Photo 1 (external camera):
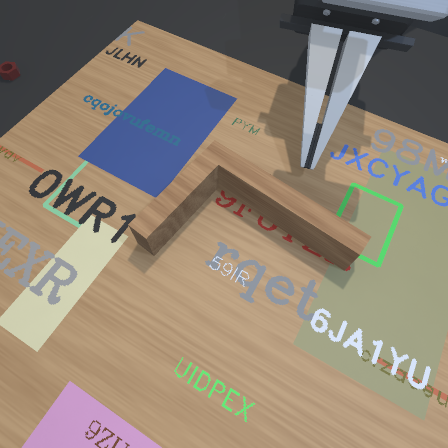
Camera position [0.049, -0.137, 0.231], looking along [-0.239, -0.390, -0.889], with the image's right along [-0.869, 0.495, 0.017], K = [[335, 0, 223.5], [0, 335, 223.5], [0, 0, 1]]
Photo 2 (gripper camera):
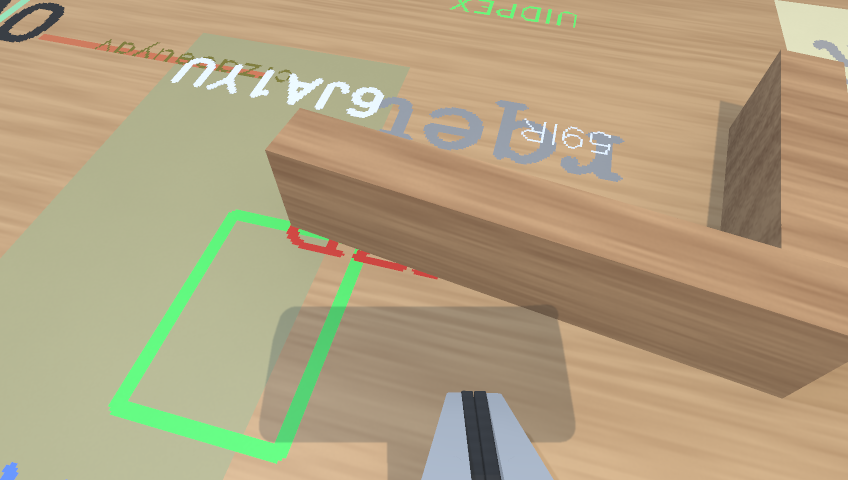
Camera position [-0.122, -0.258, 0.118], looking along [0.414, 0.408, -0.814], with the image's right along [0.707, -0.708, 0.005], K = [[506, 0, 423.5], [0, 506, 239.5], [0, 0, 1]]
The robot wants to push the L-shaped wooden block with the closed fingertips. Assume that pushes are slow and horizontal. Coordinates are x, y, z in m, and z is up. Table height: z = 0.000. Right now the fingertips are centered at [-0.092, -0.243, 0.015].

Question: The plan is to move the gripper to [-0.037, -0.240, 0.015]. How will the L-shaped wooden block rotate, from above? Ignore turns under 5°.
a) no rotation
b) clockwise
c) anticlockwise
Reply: a

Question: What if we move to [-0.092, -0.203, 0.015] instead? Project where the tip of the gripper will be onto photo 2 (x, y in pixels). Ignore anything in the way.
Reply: [346, 285]
